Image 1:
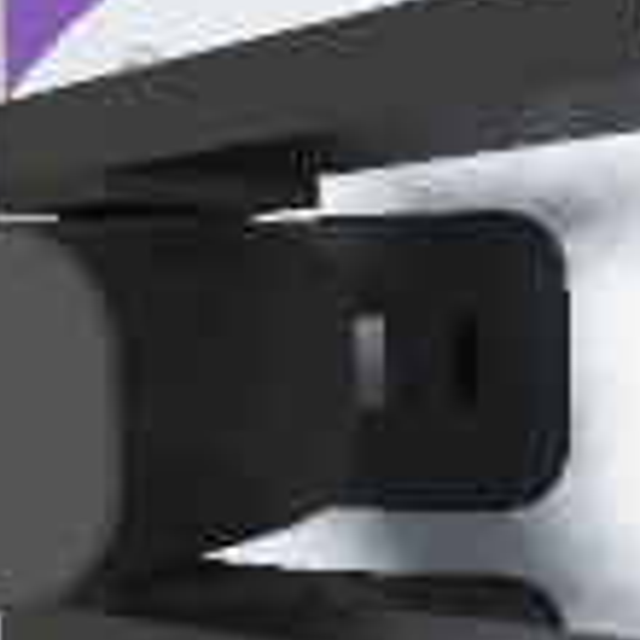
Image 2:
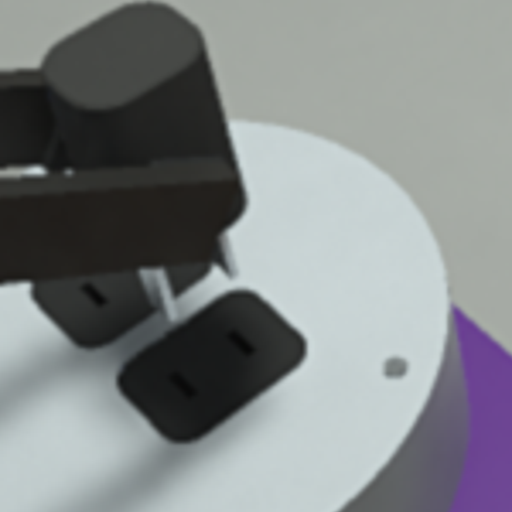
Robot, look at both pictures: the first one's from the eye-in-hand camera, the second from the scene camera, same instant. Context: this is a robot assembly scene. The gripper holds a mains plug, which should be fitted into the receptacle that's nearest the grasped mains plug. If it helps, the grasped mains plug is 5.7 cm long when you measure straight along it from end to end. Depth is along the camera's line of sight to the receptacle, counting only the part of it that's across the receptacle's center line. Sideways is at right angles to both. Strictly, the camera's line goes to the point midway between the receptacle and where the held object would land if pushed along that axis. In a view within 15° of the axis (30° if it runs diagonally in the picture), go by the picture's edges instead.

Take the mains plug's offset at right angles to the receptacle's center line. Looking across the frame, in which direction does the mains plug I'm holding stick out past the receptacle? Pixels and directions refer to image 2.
To the right.
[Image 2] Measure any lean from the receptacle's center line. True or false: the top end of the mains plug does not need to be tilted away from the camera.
True
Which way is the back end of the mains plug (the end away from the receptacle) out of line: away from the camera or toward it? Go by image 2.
Away from the camera
